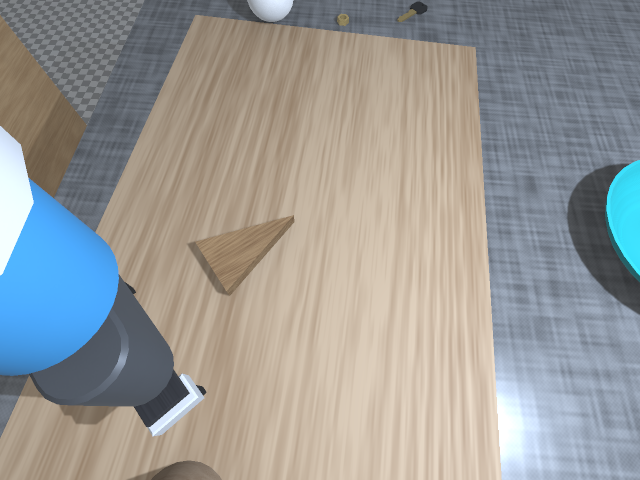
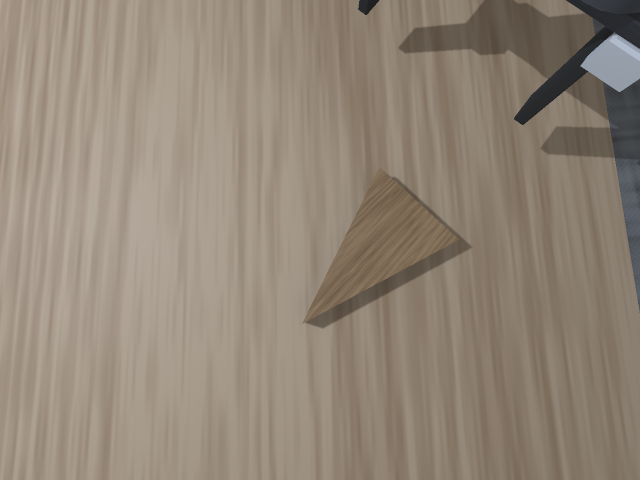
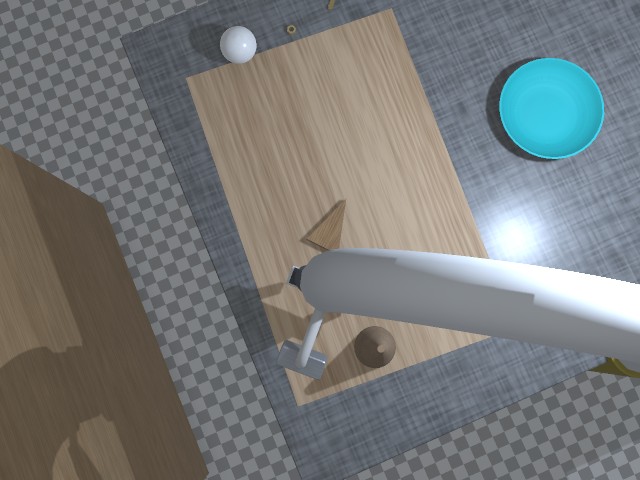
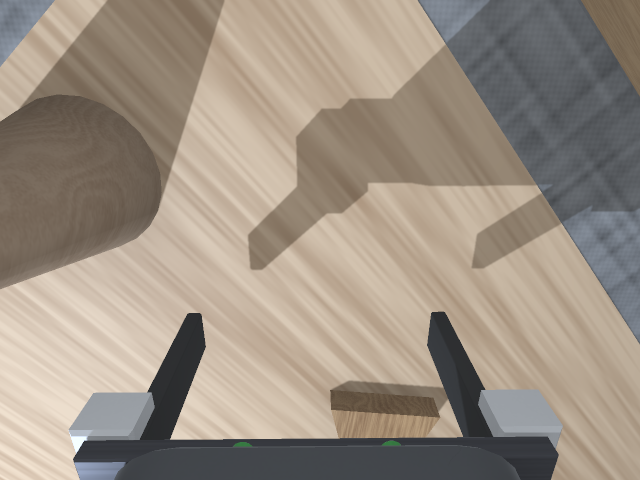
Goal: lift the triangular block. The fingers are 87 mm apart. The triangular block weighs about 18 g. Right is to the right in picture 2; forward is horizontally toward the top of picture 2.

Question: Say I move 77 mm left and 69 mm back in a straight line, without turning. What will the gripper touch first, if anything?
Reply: Nothing
